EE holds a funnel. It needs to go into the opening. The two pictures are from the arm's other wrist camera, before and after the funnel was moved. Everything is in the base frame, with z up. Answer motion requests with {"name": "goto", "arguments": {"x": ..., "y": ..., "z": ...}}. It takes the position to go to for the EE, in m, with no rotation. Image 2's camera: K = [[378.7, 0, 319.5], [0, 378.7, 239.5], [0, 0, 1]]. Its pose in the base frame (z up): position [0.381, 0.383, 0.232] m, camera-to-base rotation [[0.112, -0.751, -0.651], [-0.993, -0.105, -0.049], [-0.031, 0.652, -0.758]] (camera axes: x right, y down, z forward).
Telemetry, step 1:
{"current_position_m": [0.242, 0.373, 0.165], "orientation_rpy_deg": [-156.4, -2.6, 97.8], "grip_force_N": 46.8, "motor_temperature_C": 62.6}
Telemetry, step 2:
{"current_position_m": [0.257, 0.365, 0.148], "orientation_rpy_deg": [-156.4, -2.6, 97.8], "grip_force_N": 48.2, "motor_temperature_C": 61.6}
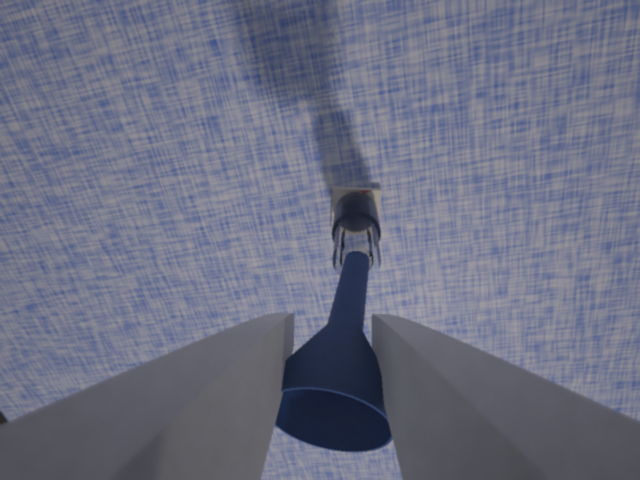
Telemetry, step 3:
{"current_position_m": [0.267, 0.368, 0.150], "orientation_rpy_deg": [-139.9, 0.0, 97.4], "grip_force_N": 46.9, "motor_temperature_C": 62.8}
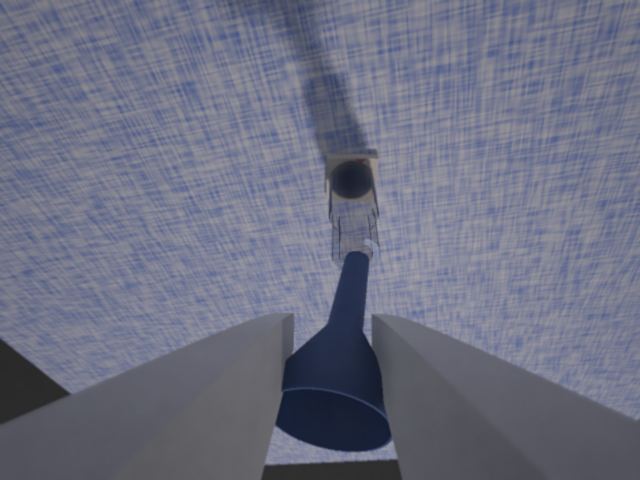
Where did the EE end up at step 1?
[0.242, 0.373, 0.165]
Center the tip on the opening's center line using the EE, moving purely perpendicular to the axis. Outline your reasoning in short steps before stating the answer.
Now at [0.267, 0.368, 0.150]
Move by [-0.004, -0.001, 0.000]
x: 0.267 - 0.004 = 0.263
y: 0.368 - 0.001 = 0.367
z: 0.150 + 0.000 = 0.150
Answer: {"name": "goto", "arguments": {"x": 0.263, "y": 0.367, "z": 0.150}}
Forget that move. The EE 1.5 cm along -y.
{"name": "goto", "arguments": {"x": 0.267, "y": 0.353, "z": 0.150}}
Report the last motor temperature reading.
62.8 C
